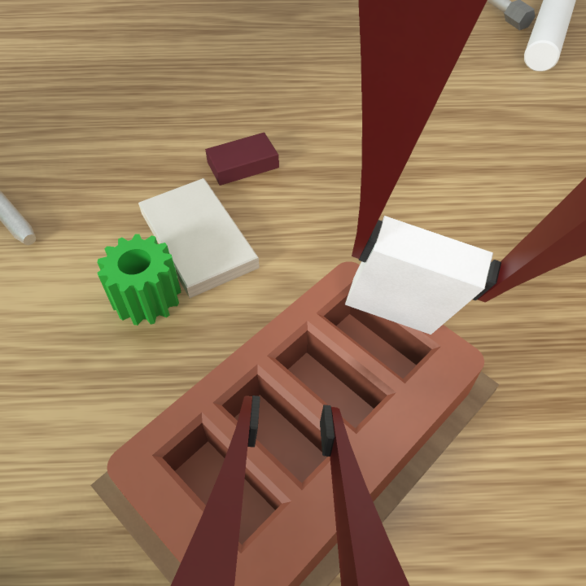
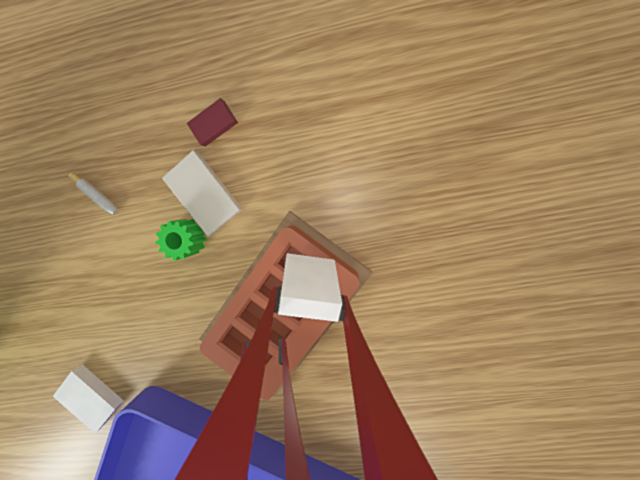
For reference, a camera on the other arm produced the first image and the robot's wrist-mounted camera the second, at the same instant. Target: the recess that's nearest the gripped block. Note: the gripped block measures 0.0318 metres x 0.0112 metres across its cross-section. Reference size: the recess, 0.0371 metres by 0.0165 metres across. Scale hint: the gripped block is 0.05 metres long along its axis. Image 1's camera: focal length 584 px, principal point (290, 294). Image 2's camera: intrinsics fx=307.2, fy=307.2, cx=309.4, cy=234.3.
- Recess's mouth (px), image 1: (377, 329)
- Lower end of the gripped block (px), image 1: (391, 305)
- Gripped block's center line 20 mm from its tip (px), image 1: (406, 286)
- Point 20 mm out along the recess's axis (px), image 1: (384, 296)
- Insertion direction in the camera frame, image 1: [0.01, 0.59, 0.81]
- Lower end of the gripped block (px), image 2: (309, 263)
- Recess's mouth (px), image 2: (305, 270)
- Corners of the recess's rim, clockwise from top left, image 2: (290, 245), (333, 277), (319, 295), (276, 264)
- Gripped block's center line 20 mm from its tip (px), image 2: (309, 279)
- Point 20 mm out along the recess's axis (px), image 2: (300, 278)
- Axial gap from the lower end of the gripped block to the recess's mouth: 6.8 mm
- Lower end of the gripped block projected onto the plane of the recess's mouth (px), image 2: (310, 261)
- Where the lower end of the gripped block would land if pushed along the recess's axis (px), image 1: (389, 316)
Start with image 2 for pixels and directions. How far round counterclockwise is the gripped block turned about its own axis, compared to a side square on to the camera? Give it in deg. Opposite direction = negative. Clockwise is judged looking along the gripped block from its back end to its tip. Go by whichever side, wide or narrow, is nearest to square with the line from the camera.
-9
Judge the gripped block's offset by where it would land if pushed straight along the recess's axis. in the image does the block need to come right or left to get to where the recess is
left
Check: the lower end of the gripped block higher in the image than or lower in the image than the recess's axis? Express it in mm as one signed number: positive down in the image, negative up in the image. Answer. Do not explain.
-6.4
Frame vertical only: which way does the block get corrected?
Toward the bottom
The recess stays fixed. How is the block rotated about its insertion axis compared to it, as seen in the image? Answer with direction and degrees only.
counterclockwise 26 degrees
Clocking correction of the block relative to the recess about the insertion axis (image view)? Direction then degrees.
CW 26 deg
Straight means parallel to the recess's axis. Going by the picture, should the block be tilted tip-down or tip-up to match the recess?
tip-down
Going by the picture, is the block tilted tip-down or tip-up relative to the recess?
tip-up
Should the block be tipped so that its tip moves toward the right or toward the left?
Its tip should move toward the right.
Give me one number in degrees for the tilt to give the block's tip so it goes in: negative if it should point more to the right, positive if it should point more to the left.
-7°
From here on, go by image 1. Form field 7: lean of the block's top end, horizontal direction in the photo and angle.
Right, 9°
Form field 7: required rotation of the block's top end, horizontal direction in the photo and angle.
Left, 9°
